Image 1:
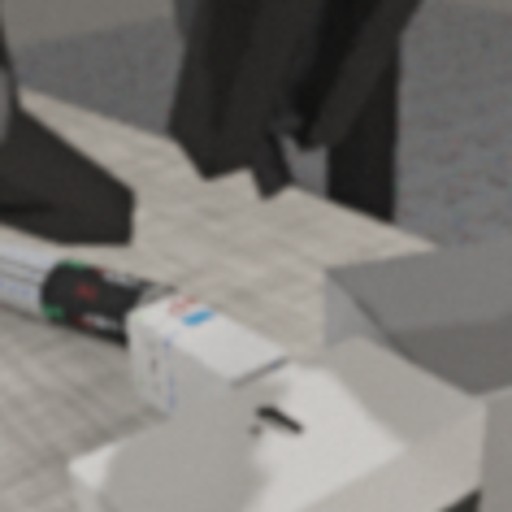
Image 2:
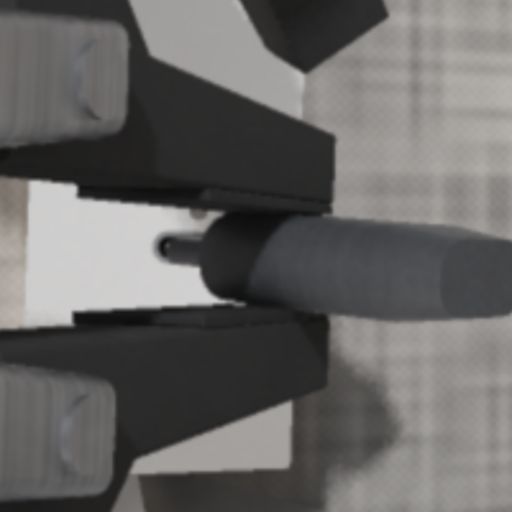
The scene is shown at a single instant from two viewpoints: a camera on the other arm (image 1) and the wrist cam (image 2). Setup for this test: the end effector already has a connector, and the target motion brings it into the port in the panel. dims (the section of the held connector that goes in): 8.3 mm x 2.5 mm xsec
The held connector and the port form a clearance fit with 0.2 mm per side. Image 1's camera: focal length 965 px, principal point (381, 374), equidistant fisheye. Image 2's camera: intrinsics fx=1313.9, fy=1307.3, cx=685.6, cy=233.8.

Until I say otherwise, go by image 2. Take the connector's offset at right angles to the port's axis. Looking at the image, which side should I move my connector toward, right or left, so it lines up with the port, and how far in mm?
Right, 2.0 mm
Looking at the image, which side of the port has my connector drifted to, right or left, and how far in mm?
Left, 2.0 mm
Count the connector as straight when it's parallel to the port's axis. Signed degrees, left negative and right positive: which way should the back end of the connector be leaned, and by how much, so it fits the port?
-35°
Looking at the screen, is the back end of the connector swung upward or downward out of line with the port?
downward
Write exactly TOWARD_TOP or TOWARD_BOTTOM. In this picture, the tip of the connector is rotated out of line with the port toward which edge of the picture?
TOWARD_TOP
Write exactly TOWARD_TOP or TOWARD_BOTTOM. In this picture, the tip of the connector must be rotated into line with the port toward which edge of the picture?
TOWARD_BOTTOM
